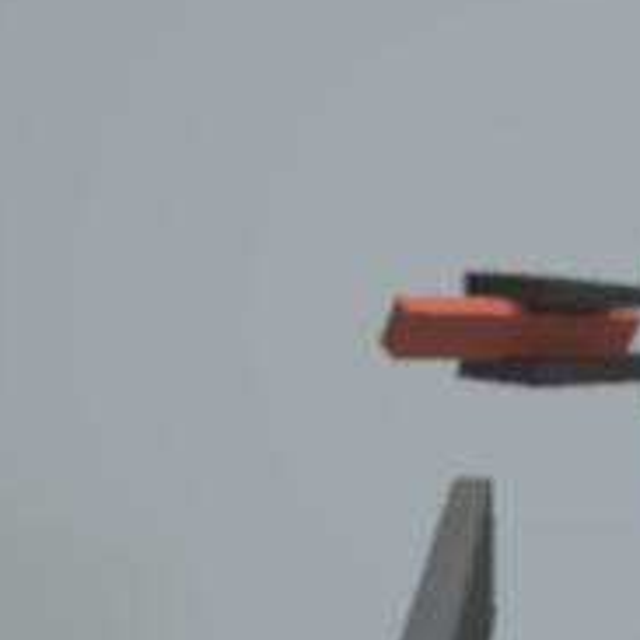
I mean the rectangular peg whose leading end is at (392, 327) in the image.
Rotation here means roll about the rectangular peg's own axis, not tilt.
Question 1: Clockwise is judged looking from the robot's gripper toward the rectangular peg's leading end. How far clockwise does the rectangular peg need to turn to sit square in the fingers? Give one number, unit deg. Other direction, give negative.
+29.6

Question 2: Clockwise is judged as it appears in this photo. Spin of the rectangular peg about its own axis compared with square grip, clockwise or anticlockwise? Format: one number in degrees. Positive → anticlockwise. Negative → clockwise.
-29.6
